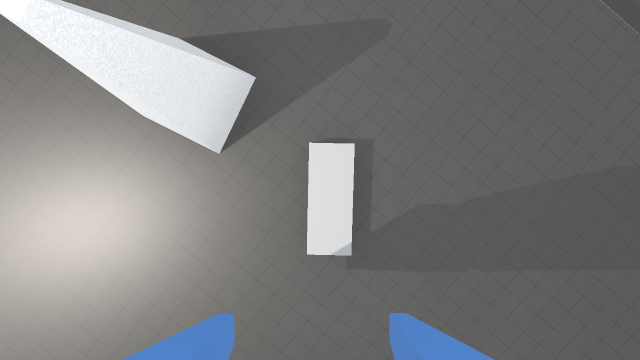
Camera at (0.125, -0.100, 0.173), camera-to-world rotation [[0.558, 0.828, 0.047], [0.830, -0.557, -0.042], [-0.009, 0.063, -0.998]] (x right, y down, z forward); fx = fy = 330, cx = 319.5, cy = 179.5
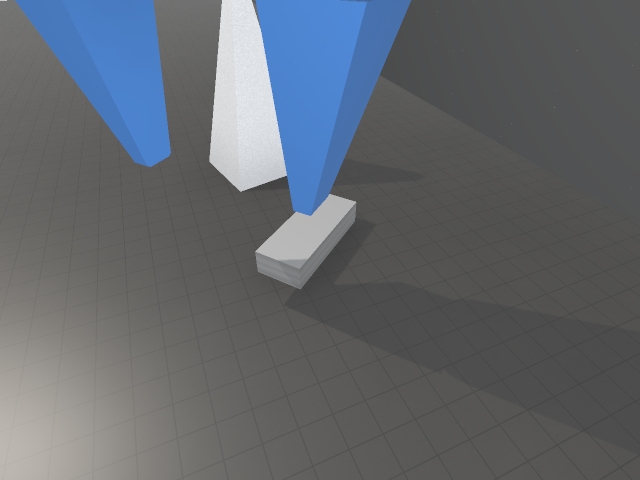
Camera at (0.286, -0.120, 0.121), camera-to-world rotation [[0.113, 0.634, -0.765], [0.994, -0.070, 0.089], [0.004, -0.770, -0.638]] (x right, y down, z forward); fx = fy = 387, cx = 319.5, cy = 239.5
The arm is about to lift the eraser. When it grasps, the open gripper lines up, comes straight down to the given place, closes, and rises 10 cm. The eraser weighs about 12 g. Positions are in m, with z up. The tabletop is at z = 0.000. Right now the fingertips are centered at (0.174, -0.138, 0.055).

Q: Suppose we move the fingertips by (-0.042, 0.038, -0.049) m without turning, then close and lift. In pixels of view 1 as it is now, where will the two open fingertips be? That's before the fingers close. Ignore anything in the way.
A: (274, 170) and (388, 169)

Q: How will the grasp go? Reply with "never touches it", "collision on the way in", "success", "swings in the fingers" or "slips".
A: success

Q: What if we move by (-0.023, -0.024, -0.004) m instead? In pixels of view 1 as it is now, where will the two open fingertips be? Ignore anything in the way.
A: (151, 305) and (301, 304)

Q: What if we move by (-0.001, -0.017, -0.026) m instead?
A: (218, 315) and (345, 314)

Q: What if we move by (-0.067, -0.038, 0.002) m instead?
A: (38, 236) and (196, 234)

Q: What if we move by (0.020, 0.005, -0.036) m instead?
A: (286, 317) and (405, 317)

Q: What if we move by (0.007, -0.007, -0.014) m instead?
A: (239, 333) and (378, 332)

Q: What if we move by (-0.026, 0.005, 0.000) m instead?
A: (203, 262) and (361, 261)
